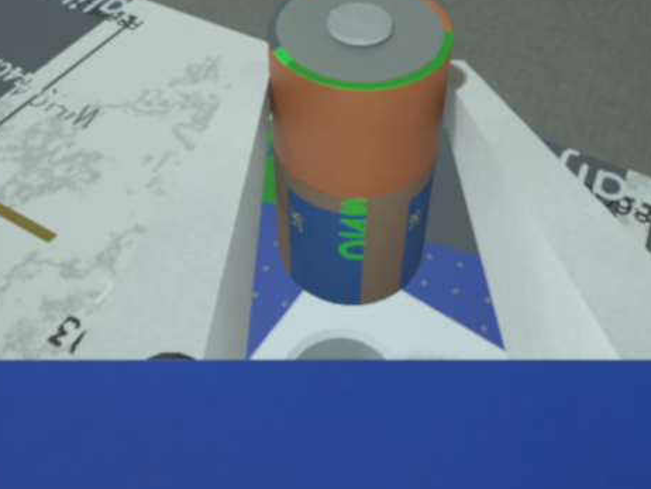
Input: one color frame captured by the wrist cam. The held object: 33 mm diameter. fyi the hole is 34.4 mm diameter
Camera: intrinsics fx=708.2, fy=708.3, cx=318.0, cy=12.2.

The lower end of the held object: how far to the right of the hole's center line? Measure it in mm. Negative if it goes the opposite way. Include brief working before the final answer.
Leading end at [350, 240], hole at [341, 391]
Gap along the axis ≈ 68.9 mm
Pushed straight in, it lands at [343, 391]
Its miss has a component of 1.8 px to the right
Scale that way ≈ 3.52 px/mm
Offset = 1.8 / 3.52 = 0.5 mm
Answer: 0.5

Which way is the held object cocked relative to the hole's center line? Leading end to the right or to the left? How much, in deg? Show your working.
Leading end at [350, 240]
50 mm back along its center line: [357, 73]
If it were straight, that would be at [356, 73]
The difference has a component of 0.7 px to the right
At about 5.37 px/mm, that's 0.7 / 5.37 = 0.1 mm
Its top leans asin(0.1 / 50) = 0° that way
Answer: 0°

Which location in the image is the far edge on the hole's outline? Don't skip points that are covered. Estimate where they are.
[344, 334]

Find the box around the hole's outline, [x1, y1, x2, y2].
[281, 334, 401, 457]

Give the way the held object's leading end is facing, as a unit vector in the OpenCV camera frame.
[0.00, 0.81, 0.58]

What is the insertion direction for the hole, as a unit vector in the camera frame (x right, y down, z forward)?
[0.00, 0.81, 0.58]

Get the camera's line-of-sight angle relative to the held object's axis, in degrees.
36°
